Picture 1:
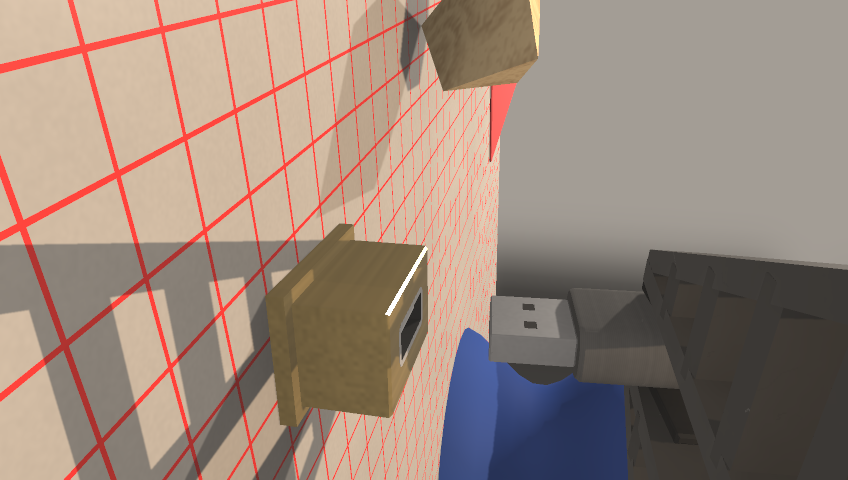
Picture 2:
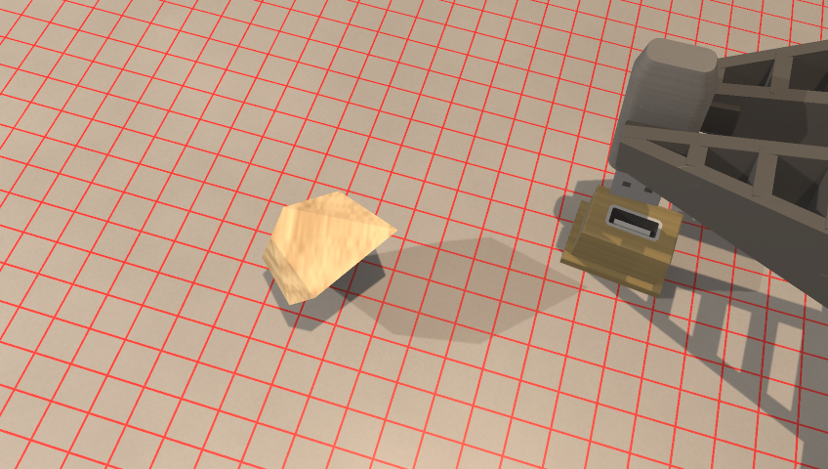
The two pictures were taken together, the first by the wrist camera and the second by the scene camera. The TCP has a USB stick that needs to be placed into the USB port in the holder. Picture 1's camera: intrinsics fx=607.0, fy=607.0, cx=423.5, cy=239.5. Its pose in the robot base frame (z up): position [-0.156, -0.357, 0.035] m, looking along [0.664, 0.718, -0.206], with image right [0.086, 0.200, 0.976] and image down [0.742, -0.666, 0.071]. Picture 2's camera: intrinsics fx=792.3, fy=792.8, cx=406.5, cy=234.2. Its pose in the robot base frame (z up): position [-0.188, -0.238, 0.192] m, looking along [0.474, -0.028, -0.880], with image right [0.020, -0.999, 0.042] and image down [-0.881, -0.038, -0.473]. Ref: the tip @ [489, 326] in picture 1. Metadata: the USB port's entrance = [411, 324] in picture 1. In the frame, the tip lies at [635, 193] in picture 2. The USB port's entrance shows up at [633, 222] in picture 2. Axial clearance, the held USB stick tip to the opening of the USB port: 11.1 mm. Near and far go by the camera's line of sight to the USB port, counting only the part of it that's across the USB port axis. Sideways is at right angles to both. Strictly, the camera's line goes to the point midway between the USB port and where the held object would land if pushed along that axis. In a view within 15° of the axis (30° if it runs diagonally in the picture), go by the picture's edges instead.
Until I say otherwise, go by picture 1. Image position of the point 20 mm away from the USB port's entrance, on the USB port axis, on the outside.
[550, 338]

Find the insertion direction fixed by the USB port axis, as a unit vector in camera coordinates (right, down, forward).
[-0.98, -0.07, 0.21]

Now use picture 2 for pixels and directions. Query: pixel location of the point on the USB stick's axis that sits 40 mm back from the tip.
[672, 82]

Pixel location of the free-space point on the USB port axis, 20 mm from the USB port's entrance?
[658, 181]

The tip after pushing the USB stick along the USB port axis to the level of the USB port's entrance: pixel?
[622, 215]

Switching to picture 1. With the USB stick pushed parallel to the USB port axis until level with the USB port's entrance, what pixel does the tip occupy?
[416, 319]

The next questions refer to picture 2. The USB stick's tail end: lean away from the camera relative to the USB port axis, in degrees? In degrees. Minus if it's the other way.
0

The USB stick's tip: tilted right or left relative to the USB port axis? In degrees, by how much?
right, 6°

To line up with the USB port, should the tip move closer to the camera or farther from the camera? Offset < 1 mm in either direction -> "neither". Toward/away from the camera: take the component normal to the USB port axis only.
neither

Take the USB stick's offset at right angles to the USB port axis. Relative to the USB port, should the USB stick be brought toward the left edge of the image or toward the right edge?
It should be brought toward the right edge.

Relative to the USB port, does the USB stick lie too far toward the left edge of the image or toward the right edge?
It lies too far toward the left edge.

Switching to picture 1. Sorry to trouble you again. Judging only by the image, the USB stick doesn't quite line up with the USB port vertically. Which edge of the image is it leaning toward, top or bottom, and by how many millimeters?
Top, 0.9 mm

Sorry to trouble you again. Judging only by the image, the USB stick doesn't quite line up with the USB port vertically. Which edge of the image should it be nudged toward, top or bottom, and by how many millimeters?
Bottom, 0.9 mm
